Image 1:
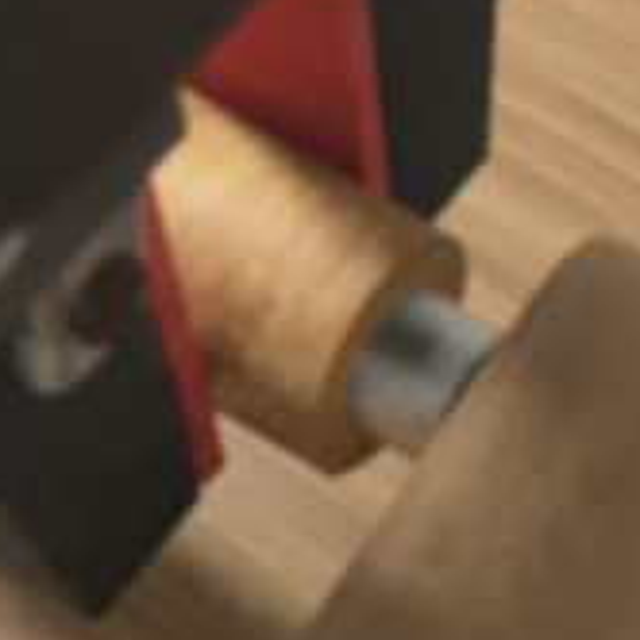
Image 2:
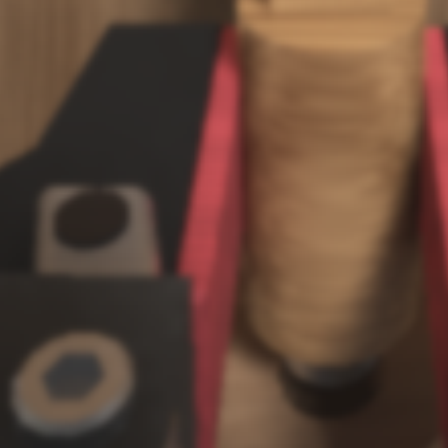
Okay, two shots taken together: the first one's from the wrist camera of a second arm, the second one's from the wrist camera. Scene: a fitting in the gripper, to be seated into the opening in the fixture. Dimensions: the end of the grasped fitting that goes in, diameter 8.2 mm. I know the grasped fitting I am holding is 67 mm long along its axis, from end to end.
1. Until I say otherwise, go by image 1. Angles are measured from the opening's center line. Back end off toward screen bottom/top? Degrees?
Toward screen top, 4°
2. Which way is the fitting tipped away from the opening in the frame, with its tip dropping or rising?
dropping
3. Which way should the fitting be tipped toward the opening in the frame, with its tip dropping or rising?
rising
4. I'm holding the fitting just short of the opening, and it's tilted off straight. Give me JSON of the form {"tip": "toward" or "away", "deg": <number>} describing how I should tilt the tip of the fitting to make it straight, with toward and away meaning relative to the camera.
{"tip": "away", "deg": 2}
